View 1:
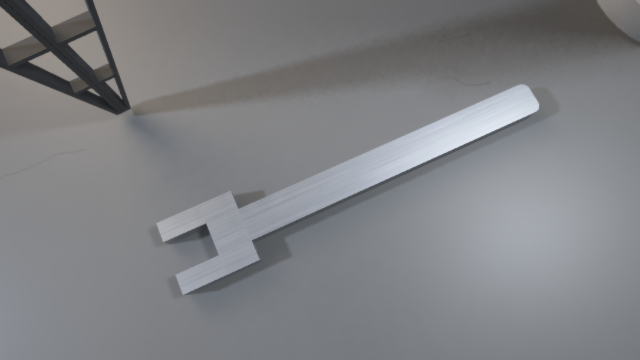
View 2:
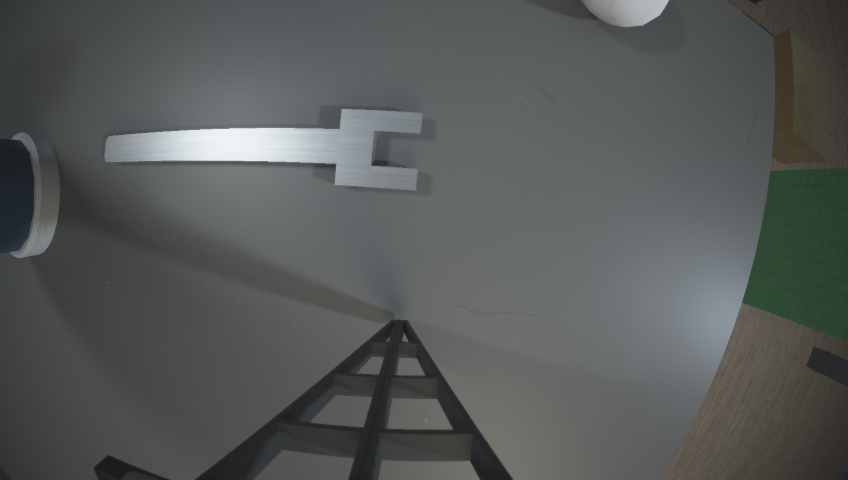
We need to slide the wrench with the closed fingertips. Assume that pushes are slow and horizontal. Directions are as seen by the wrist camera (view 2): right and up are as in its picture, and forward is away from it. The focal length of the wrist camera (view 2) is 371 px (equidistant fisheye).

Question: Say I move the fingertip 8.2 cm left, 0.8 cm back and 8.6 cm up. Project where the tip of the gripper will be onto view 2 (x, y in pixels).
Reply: (227, 139)

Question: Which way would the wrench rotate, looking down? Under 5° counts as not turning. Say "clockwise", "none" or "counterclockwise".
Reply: none

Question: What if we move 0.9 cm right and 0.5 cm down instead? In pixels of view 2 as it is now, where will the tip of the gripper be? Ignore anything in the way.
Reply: (419, 337)
